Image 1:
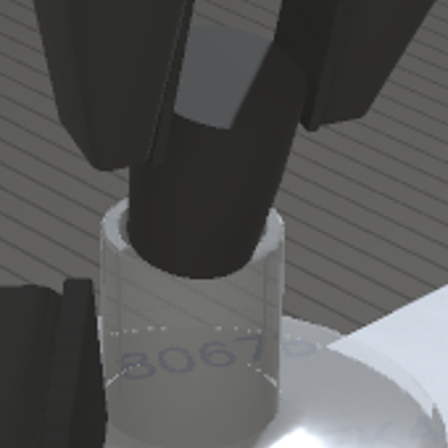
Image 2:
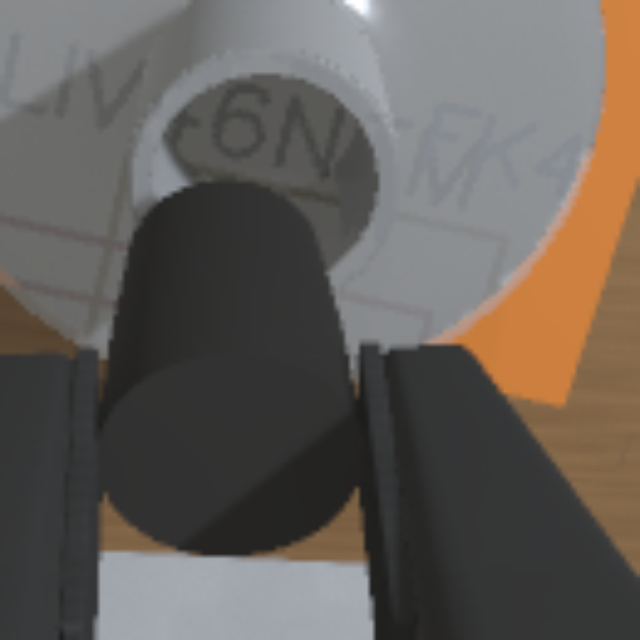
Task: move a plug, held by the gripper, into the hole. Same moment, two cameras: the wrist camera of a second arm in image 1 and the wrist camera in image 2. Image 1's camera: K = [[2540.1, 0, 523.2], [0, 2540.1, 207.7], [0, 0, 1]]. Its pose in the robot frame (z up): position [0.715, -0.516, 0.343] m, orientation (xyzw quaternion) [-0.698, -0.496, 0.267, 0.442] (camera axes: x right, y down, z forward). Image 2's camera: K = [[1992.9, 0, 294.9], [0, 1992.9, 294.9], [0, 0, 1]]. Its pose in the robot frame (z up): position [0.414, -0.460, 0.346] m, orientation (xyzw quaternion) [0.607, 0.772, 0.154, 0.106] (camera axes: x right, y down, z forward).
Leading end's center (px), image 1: [191, 235]
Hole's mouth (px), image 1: [192, 224]
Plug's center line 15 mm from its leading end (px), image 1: [212, 134]
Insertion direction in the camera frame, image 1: [-0.07, 0.88, 0.47]
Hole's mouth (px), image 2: [264, 183]
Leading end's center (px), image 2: [224, 260]
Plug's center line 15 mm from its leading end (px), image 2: [228, 382]
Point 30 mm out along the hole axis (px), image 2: [269, 333]
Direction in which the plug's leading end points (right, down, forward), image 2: [-0.05, -0.59, 0.80]
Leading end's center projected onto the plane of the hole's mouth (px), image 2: [224, 251]
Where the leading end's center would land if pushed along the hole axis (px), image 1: [191, 251]
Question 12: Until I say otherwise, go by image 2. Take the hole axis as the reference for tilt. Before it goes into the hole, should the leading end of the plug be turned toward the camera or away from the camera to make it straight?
away
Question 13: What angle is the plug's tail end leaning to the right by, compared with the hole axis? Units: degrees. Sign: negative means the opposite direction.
2
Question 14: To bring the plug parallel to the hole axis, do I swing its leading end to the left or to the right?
Right
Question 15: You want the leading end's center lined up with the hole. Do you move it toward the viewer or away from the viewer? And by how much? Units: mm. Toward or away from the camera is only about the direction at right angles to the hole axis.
Toward, 5.5 mm
